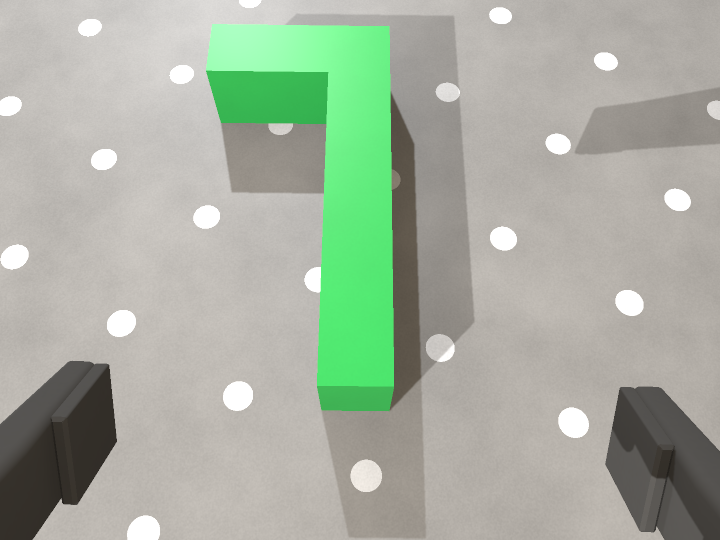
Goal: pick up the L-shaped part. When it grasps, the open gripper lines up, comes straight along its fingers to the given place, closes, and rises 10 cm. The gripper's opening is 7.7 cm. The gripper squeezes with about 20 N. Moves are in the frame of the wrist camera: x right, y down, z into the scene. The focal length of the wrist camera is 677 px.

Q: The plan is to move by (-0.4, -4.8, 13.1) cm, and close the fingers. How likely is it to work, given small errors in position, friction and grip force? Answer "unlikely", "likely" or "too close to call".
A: too close to call

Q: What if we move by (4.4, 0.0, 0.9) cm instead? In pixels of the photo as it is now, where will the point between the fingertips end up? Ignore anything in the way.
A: (623, 402)

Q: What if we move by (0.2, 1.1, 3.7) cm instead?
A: (371, 426)
